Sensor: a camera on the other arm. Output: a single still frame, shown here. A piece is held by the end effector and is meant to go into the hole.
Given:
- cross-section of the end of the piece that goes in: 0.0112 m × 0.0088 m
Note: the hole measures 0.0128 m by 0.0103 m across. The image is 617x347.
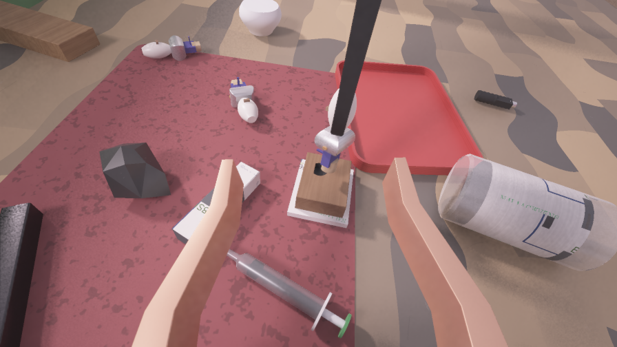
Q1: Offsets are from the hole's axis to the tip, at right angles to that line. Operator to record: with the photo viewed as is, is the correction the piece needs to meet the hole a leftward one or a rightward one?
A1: Leftward
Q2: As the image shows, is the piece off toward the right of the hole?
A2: Yes
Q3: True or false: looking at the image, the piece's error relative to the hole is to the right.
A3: True
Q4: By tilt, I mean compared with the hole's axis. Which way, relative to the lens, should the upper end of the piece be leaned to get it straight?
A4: Toward the lens
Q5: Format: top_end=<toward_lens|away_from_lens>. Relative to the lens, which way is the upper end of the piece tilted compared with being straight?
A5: top_end=away_from_lens
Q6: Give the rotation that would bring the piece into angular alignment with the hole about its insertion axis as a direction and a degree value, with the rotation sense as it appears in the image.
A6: anticlockwise 28 deg
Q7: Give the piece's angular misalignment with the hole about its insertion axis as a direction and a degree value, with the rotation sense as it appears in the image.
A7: clockwise 28 deg
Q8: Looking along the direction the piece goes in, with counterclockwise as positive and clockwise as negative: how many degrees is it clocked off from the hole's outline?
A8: -28°
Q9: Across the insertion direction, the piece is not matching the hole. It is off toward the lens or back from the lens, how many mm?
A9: Toward the lens, 7.6 mm.
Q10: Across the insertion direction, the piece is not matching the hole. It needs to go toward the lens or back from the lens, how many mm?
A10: Back from the lens, 7.6 mm.
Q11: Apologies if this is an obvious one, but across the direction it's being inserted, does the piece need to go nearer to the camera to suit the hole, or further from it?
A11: further
